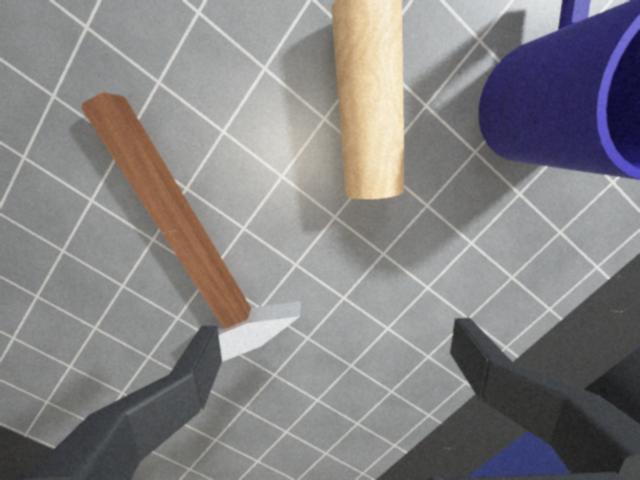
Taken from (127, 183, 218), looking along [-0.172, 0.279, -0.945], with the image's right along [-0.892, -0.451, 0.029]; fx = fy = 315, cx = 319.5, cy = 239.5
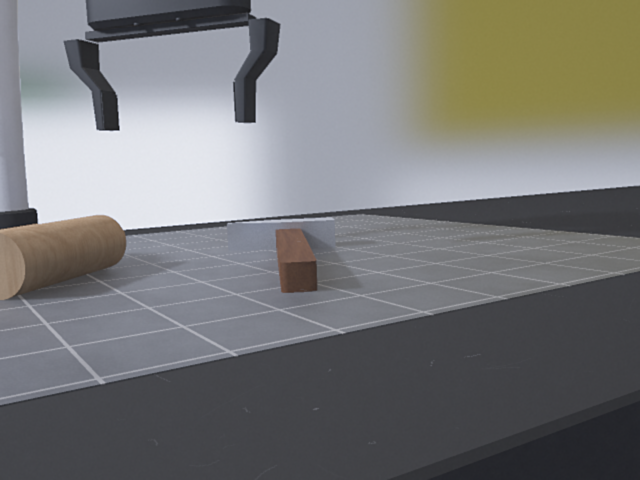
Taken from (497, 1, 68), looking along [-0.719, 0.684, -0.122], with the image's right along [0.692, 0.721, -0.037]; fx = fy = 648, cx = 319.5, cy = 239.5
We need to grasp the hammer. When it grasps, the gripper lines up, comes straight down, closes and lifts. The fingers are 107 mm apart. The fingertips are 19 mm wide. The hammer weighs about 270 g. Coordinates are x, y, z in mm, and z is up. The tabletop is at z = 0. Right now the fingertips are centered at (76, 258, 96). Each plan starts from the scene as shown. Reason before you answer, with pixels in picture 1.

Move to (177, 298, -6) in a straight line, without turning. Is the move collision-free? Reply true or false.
Path of the gripper's tip: (337, 339) to (181, 245)
Height above the table: 96 mm to -6 mm
After 142 mm, a finger hits the table at (109, 238).
Answer: false

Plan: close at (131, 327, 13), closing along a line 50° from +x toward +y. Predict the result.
Open fingertips: (157, 338) and (284, 286)
Their height above the table: 13 mm
Way in: clear.
The fingers overlap it by 3 mm from their tips.
Width at the pads: 19 mm
Once gripped, the pads press on it head-on.
Weight: about 270 g
Center of mass: (234, 321), 12 mm horizontally from the middle of where it's gripped
The pads can hold that.
Answer: It's held firmly, and lifts cleanly.

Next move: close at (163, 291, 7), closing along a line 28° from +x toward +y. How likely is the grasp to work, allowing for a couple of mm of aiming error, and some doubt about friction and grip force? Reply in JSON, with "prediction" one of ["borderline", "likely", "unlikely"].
Open fingertips: (121, 253) and (273, 250)
Their height above the table: 7 mm
Way in: clear.
The fingers overlap it by 9 mm from their tips.
Width at the pads: 28 mm
Once gripped, the pads press on it head-on.
Weight: about 270 g
Center of mass: (234, 321), 59 mm horizontally from the middle of where it's gripped
The pads can hold that.
Answer: {"prediction": "likely"}

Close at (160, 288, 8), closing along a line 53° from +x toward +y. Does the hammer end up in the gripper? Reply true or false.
Open fingertips: (139, 282) and (268, 217)
Their height above the table: 8 mm
Way in: clear.
The fingers overlap it by 8 mm from their tips.
Width at the pads: 20 mm
Once gripped, the pads press on it head-on.
Weight: about 270 g
Center of mass: (234, 321), 59 mm horizontally from the middle of where it's gripped
The pads can hold that.
Answer: true
